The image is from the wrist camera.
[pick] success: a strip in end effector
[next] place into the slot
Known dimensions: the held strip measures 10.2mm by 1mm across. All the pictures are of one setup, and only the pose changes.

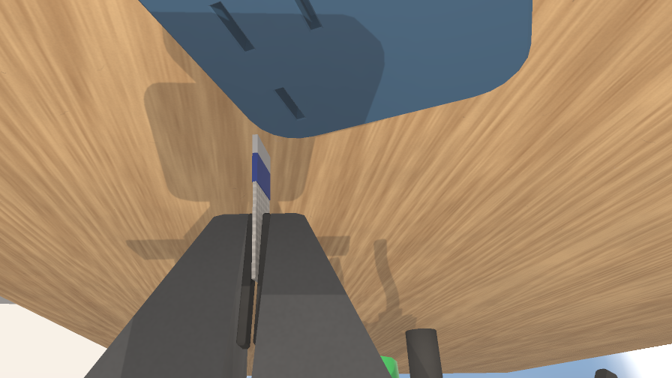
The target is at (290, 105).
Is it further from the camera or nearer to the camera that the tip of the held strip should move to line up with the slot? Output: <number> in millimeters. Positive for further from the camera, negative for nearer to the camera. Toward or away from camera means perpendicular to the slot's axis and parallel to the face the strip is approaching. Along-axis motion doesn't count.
+1
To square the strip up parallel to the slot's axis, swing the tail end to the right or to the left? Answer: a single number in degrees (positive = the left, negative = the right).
+3
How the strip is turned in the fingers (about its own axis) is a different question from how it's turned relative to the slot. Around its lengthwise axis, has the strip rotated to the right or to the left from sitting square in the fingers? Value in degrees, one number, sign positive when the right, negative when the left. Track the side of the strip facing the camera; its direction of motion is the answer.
-6
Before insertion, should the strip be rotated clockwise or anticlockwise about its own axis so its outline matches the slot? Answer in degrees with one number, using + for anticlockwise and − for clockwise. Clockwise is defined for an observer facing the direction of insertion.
+15
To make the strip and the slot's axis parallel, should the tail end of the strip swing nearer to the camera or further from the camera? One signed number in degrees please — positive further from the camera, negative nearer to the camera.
-5
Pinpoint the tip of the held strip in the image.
(261, 146)

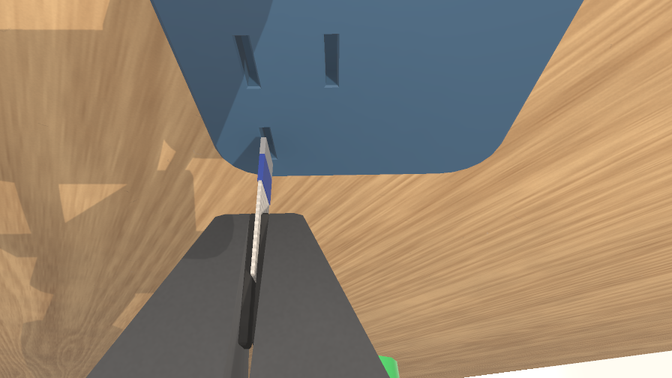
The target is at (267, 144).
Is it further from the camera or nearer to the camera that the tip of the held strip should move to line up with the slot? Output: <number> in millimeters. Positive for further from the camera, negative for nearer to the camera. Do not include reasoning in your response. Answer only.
0
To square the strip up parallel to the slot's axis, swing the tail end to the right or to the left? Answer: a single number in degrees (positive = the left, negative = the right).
0
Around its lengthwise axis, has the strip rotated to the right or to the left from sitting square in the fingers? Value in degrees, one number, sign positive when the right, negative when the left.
0
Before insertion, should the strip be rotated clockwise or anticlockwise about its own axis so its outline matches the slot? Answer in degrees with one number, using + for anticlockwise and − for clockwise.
0
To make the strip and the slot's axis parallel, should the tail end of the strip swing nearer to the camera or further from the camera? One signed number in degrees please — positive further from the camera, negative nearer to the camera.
0
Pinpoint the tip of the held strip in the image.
(267, 151)

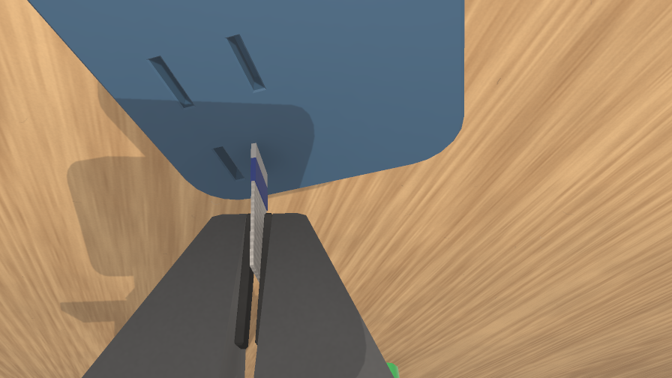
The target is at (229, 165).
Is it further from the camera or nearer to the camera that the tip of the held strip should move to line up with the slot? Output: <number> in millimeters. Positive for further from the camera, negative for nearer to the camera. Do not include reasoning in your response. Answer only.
+3
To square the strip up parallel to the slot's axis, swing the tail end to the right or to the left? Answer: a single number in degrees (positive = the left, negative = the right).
+1
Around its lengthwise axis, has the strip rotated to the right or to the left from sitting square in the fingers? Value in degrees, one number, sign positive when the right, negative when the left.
-5
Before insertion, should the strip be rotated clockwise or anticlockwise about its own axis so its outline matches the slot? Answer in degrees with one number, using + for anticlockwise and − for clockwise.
+8
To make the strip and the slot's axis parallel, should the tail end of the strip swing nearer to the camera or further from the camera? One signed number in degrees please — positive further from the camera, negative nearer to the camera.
+2
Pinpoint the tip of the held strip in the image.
(259, 159)

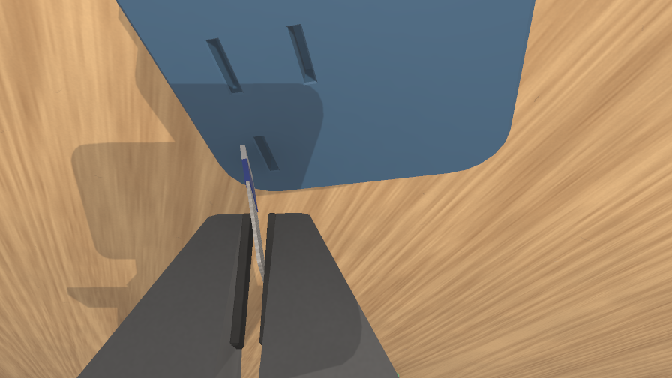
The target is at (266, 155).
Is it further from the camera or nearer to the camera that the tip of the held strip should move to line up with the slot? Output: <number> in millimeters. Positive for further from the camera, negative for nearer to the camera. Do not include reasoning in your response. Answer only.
-2
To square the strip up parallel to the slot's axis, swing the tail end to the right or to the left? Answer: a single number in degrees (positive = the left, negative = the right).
+13
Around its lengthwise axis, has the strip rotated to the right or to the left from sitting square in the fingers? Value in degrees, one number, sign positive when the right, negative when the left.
0
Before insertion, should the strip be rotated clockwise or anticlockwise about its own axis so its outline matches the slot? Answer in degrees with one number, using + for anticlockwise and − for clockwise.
+10
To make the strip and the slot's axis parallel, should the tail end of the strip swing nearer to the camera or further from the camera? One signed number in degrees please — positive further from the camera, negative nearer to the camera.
+6
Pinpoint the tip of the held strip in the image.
(246, 162)

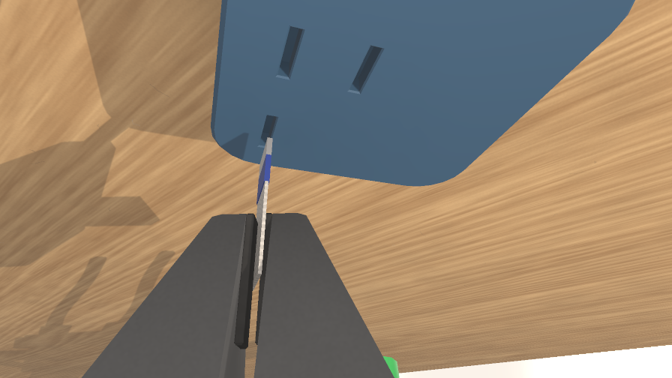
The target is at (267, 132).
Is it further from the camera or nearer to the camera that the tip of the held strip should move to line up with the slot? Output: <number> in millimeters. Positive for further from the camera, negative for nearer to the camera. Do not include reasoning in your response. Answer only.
0
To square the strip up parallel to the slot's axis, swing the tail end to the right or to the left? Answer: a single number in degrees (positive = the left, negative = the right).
0
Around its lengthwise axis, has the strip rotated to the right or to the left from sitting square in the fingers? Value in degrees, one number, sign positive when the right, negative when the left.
+18
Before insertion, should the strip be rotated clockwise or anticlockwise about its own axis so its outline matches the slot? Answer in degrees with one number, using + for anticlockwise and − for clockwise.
0
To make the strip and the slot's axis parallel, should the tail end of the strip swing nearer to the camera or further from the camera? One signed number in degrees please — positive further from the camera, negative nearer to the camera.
0
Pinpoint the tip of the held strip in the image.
(266, 151)

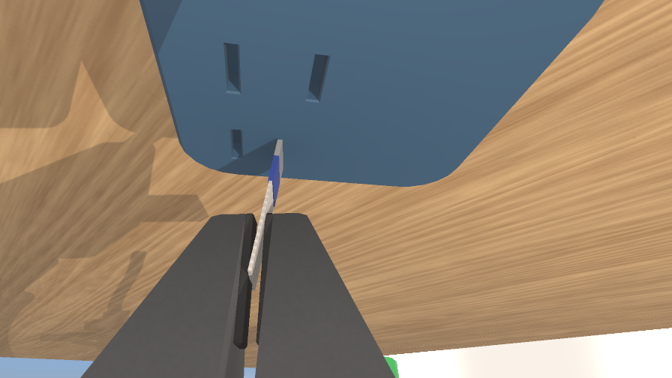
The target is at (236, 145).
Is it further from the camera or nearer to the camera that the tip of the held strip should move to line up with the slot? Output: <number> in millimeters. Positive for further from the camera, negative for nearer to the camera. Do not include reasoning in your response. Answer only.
0
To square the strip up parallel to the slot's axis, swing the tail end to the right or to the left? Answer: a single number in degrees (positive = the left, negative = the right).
-8
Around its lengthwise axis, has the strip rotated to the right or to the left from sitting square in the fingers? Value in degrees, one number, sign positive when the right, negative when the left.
+6
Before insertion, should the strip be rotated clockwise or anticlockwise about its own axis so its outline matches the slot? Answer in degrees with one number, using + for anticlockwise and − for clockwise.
-5
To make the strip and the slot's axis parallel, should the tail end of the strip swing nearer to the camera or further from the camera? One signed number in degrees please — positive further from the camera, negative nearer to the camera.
+5
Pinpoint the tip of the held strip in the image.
(280, 154)
